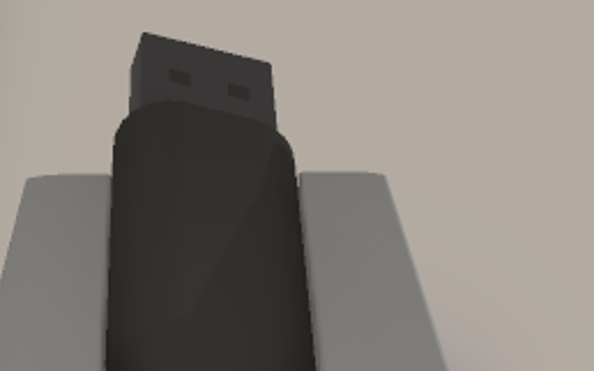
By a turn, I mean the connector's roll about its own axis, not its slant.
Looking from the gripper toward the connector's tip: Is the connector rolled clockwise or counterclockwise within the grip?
clockwise

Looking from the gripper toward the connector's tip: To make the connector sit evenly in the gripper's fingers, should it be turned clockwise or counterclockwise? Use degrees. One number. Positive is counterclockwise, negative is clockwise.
+18

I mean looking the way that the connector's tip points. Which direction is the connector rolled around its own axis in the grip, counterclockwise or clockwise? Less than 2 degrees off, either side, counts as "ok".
clockwise

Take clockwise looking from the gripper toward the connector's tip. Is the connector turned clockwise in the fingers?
yes
